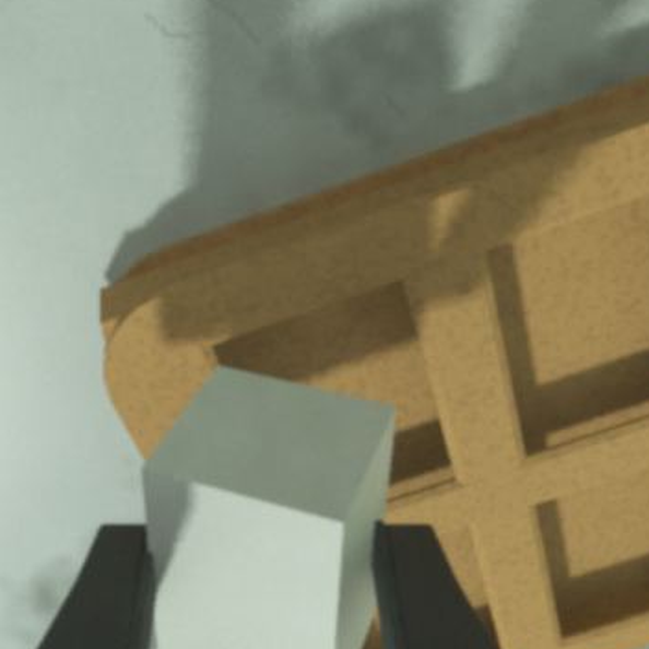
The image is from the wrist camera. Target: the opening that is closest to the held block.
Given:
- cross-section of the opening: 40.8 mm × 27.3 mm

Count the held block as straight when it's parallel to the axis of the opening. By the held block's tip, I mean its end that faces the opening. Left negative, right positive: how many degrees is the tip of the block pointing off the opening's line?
28°

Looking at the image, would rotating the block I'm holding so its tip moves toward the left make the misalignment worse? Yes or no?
No

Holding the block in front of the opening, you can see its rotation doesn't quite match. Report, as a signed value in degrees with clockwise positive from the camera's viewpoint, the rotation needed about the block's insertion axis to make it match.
-18 degrees

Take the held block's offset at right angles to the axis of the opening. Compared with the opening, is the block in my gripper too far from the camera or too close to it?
It's too close to the camera.

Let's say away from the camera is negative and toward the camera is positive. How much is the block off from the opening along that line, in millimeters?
+3.1 mm

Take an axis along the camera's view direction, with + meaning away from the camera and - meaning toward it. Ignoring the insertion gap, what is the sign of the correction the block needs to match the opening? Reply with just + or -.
+

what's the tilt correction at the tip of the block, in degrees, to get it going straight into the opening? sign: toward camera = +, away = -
+10°

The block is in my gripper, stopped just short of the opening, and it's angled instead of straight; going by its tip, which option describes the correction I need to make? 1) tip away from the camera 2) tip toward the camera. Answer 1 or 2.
2

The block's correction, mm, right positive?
8.7 mm

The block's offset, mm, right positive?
-8.7 mm
